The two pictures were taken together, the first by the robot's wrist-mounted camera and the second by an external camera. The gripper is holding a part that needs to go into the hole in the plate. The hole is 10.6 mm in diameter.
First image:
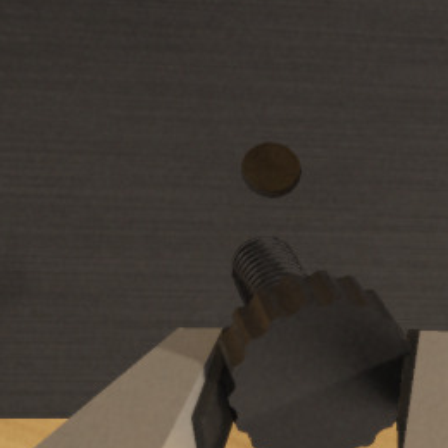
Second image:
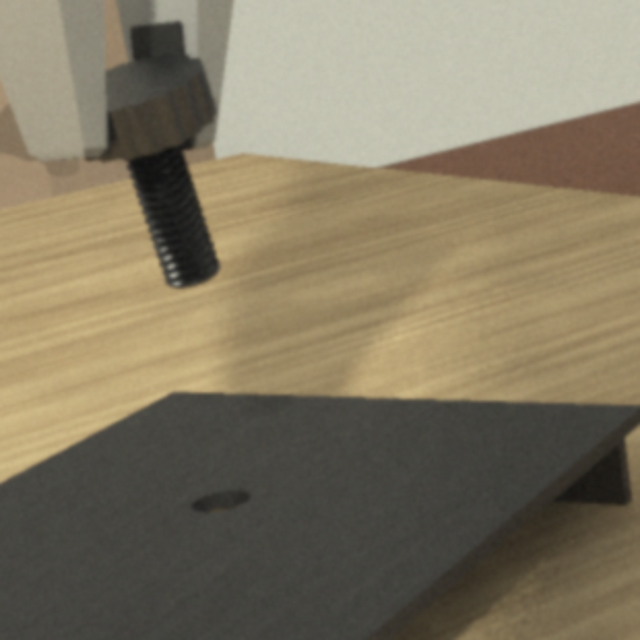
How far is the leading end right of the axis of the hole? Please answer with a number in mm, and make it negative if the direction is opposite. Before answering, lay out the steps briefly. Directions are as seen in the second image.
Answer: Leading end at (193, 275), hole at (221, 501)
Gap along the axis ≈ 40.6 mm
Pushed straight in, it lands at (236, 499)
Its miss has a component of 15.3 px right
Scale that way ≈ 5.73 px/mm
Offset = 15.3 / 5.73 = 2.7 mm
Answer: 2.7
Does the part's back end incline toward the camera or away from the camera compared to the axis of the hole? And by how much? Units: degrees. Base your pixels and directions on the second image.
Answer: toward, 11°
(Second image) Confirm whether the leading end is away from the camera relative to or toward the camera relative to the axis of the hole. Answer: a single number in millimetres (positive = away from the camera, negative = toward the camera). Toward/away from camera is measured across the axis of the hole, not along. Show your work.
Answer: The second image: leading end at (193, 275), hole at (221, 501)
The first image: leading end at (262, 264), hole at (271, 170)
Let g be the gap along the axis, d the offset away from the second image's camera, and s the offset to the right in the second image
s ≈ 2.7 mm
In the second image it looks 38.2 mm out along the axis: 0.95 g + 0.32 d = 38.2
In the first image it looks -1.2 mm across the axis (right is positive): -0.78 d - 0.63 s = -1.2
Solving: g = 40.4 mm, d = -0.6 mm
Answer: -0.6
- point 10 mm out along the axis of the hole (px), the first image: (271, 194)
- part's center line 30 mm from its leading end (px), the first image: (315, 367)
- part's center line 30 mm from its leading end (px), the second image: (139, 110)
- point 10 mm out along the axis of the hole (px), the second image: (210, 447)
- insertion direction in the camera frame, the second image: [0.14, 0.94, 0.32]
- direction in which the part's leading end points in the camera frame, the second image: [0.21, 0.84, 0.51]
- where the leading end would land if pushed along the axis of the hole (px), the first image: (264, 157)
